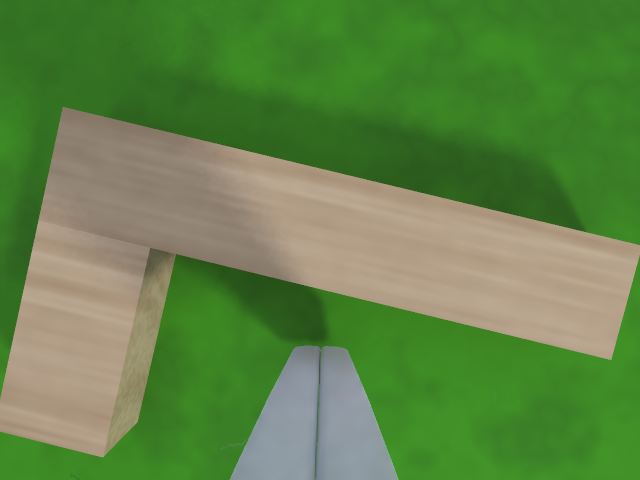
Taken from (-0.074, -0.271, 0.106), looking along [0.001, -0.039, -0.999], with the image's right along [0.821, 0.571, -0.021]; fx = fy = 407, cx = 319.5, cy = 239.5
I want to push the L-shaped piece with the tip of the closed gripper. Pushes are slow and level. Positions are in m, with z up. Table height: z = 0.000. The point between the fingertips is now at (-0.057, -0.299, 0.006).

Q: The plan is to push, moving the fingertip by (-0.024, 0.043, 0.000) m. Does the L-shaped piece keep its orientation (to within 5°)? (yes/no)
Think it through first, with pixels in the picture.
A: The push goes from (320, 357) to (342, 158).
In the picture, it goes mostly up.
The center of mass is at (268, 259).
The push's line passes right of the center of mass.
Pushing up, right of the center of mass, turns it counterclockwise.
Answer: no
